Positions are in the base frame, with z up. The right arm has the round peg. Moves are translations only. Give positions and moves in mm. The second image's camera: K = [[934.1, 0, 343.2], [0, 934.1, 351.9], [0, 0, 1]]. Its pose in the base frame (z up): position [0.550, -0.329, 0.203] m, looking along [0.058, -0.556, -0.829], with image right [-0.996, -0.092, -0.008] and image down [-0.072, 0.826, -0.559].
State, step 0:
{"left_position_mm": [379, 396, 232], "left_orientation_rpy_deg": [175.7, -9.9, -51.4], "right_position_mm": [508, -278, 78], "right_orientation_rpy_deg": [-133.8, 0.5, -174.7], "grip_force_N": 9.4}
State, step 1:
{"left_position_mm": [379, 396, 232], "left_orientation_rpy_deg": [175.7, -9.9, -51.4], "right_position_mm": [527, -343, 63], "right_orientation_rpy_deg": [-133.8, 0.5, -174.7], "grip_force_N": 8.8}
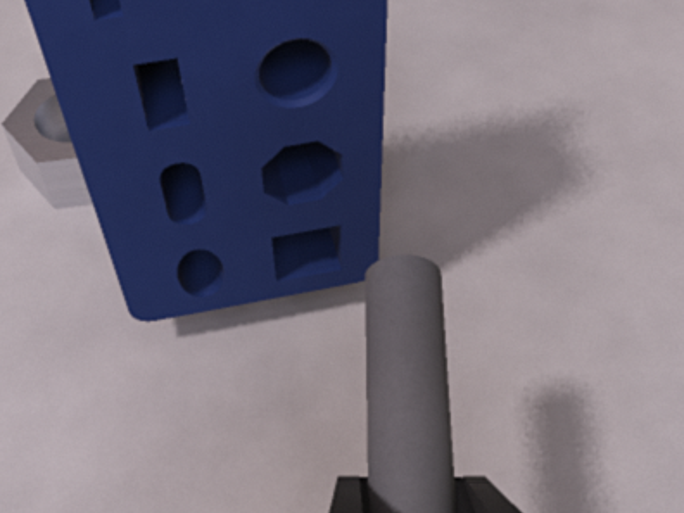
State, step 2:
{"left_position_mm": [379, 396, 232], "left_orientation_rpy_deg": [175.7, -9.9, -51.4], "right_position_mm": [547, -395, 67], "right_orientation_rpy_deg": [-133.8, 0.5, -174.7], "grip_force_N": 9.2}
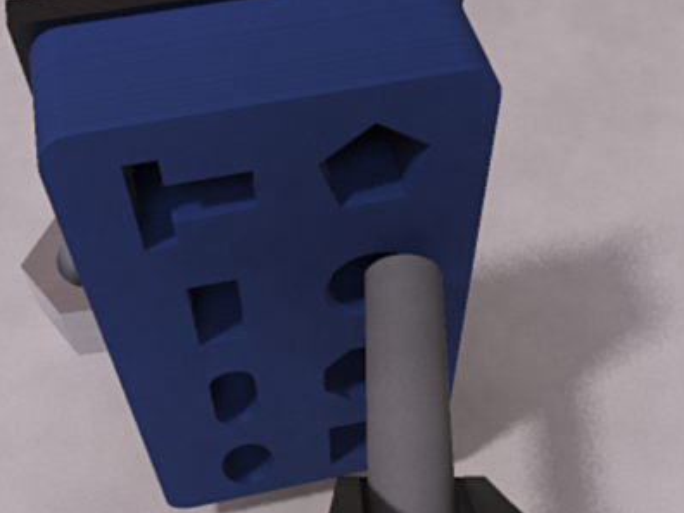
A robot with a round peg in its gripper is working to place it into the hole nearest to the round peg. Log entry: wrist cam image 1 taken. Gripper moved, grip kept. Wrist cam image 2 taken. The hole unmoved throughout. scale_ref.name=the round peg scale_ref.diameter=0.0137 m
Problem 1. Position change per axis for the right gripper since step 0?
[39, -117, -11]
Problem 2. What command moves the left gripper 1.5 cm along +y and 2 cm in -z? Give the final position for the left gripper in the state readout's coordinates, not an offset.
[379, 411, 212]
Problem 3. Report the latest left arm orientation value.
[175.7, -9.9, -51.4]
